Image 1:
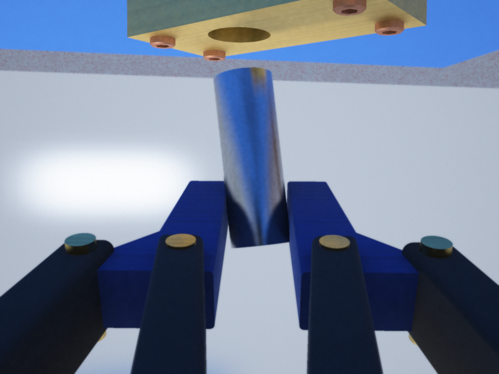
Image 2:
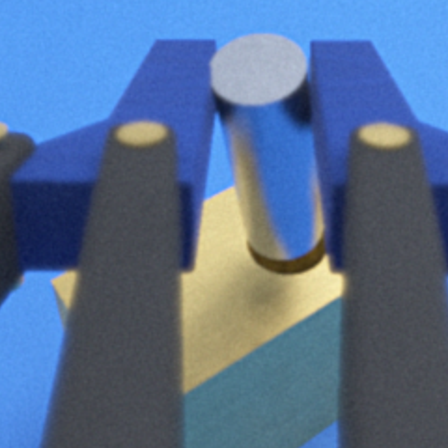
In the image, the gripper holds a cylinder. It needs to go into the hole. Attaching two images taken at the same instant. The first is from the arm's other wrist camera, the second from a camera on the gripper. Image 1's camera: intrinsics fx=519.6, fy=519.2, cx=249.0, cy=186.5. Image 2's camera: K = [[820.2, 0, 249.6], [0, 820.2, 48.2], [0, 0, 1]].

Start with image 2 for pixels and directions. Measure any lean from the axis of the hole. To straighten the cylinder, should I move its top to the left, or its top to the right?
Top to the right

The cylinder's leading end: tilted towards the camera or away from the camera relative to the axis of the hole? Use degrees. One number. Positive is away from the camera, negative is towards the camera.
8

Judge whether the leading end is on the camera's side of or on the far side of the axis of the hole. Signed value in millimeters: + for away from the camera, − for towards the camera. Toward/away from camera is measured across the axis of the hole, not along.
-4.8
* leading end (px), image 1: x=242, y=77
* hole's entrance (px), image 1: x=239, y=35
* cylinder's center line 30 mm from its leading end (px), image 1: x=258, y=219
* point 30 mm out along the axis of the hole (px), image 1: x=238, y=173
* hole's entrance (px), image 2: x=287, y=241
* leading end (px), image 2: x=283, y=224
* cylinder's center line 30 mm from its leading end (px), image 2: x=262, y=95
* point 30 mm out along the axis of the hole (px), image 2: x=292, y=105
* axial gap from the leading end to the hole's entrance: 9.8 mm
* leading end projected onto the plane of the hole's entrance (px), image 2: x=282, y=264
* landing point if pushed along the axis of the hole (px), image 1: x=242, y=29

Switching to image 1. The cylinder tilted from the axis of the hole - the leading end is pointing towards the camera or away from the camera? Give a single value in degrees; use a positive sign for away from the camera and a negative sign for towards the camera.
8

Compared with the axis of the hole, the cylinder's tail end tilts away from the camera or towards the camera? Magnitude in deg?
towards, 8°
